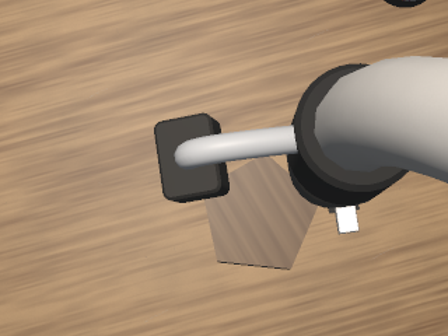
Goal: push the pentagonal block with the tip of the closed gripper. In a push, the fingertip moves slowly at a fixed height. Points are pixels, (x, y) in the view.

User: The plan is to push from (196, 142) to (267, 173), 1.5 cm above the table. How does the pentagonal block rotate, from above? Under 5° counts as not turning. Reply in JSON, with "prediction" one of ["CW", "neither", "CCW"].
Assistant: {"prediction": "CW"}
